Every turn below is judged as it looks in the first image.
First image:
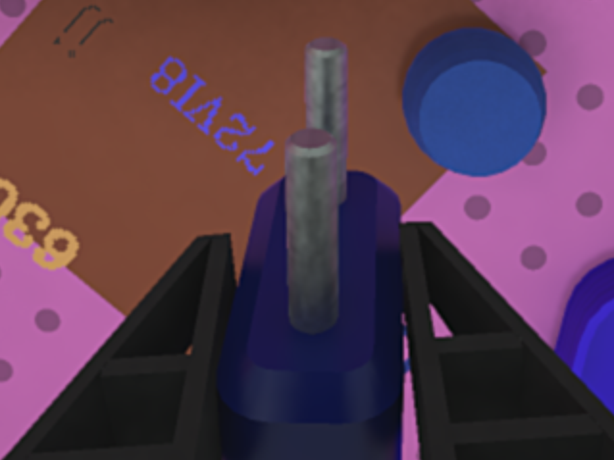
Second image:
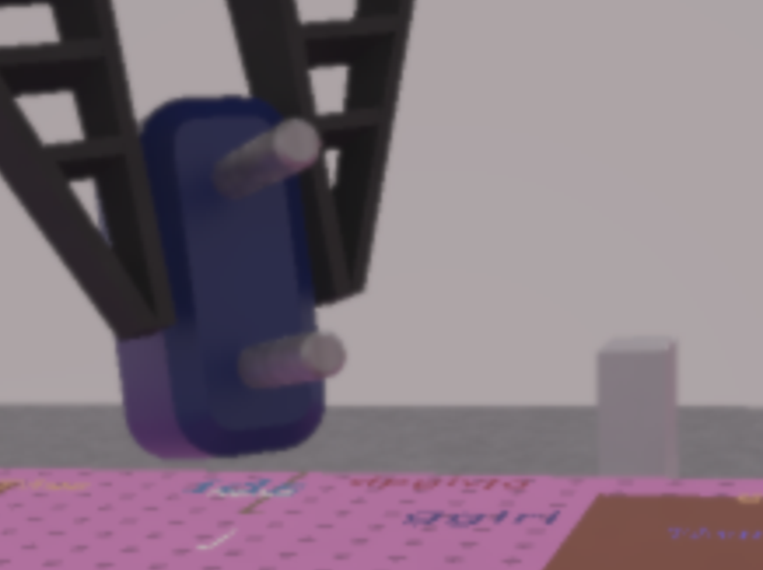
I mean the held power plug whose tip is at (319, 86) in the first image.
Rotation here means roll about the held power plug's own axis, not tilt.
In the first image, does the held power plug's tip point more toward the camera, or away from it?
toward

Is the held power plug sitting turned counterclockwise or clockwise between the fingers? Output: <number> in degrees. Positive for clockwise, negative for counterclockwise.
4

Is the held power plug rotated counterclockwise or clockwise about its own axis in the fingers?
clockwise
